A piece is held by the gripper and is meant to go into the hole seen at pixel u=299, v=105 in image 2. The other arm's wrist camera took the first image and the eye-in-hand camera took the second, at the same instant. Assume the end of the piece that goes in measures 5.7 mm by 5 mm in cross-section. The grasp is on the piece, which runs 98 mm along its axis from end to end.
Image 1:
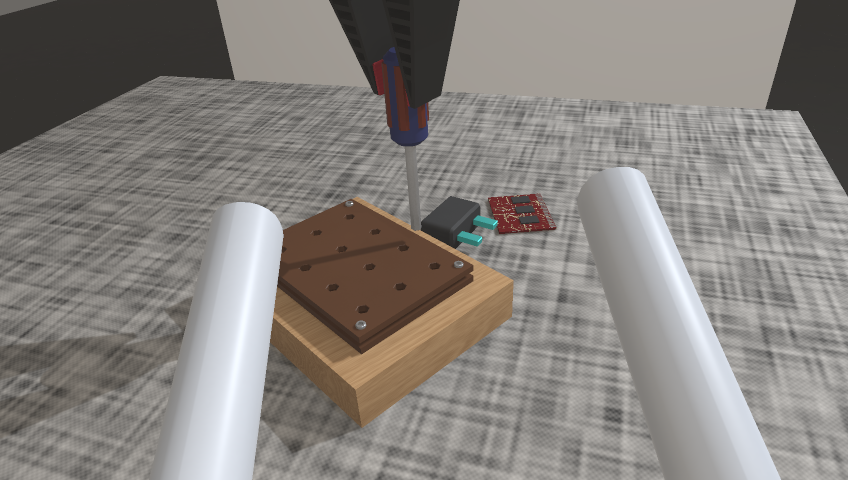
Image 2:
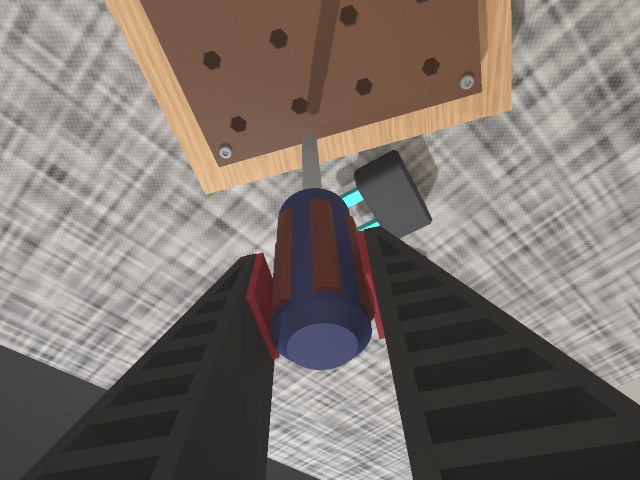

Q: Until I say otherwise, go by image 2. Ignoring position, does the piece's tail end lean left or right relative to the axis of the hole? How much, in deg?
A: Right, 1°

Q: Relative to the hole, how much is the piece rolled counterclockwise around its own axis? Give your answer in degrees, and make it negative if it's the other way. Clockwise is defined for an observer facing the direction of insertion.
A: -2

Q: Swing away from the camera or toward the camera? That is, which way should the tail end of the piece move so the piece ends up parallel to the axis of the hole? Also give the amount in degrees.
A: 0°

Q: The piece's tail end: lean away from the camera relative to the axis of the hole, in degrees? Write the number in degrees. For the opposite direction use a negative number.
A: 0

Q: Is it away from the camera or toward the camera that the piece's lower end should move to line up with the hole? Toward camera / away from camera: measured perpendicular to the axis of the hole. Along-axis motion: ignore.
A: Toward
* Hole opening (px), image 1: (403, 247)
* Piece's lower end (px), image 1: (416, 228)
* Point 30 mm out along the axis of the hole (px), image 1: (399, 200)
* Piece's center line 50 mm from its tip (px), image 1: (410, 145)
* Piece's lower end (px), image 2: (309, 139)
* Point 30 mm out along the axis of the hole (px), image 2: (299, 136)
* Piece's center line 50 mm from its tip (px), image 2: (313, 209)
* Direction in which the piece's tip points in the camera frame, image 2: [-0.04, -0.59, 0.81]
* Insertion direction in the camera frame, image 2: [-0.03, -0.59, 0.81]
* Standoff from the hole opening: 7.5 mm
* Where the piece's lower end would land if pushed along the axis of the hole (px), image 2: (308, 131)
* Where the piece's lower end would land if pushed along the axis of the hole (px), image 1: (417, 239)
